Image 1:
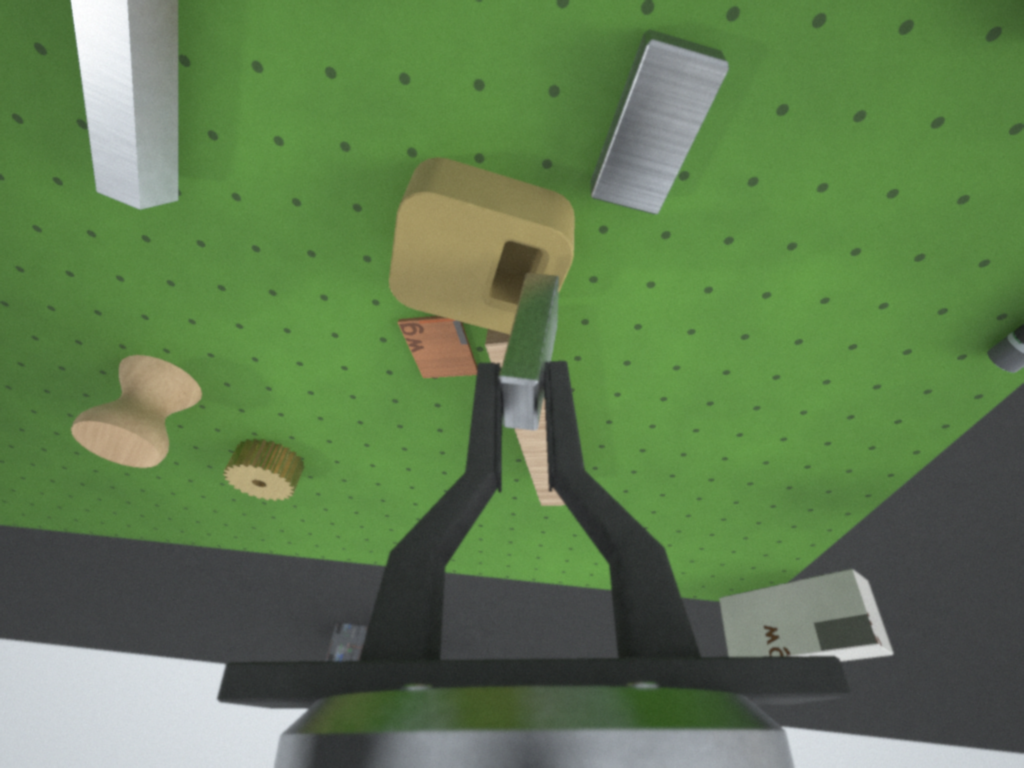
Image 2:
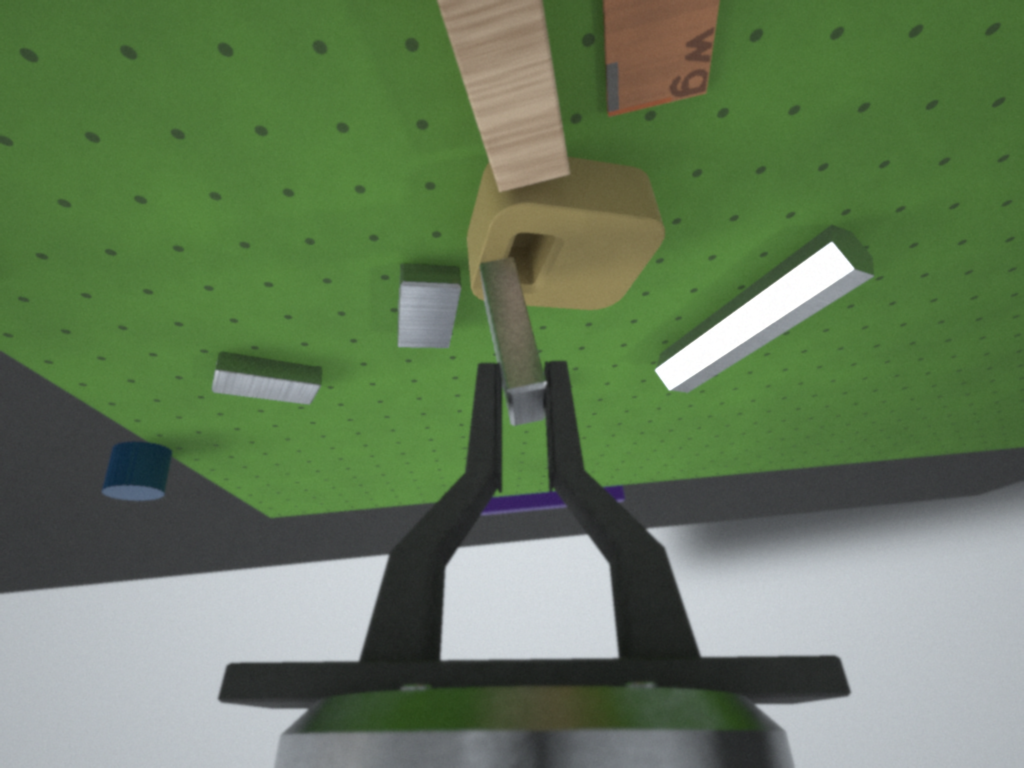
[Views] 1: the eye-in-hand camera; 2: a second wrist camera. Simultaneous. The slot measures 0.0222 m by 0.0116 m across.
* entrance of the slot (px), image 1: (514, 278)
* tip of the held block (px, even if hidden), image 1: (542, 299)
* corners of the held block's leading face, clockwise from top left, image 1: (529, 273), (556, 275), (554, 323), (529, 320)
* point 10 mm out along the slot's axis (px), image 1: (511, 300)
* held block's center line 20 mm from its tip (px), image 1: (531, 348)
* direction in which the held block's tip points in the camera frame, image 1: [0.18, -0.76, 0.62]
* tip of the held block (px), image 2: (498, 281)
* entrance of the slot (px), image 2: (527, 265)
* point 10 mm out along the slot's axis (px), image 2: (531, 293)
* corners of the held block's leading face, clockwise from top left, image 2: (481, 262), (510, 256), (513, 298), (487, 303)
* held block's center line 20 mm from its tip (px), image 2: (512, 340)
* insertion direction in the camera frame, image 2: [-0.10, -0.89, 0.45]
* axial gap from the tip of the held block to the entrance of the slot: 6.3 mm
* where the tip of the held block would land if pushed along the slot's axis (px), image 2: (496, 263)
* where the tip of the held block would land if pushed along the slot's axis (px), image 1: (543, 285)
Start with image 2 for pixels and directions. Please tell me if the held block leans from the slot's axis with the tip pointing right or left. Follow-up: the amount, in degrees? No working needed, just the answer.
5 deg left
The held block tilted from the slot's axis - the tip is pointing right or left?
left
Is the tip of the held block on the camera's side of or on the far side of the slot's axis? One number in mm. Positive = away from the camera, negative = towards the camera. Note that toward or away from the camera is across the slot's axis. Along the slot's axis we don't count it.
-2.6
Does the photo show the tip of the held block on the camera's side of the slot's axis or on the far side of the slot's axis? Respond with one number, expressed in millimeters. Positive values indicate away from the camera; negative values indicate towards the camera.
-2.6
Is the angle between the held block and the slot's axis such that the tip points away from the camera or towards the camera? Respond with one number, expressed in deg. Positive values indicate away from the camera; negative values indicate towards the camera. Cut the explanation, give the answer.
1
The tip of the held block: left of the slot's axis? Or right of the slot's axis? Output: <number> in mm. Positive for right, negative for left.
-8.7
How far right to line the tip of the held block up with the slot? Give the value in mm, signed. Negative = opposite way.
8.7
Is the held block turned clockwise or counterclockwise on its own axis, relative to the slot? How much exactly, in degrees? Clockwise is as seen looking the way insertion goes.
17 deg counterclockwise
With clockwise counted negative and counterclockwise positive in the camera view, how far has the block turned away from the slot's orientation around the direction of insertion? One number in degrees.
+17°
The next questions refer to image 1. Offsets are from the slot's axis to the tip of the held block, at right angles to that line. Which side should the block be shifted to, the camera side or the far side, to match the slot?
The camera side, 1.3 mm.
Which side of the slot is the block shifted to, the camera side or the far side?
The far side, 1.3 mm.
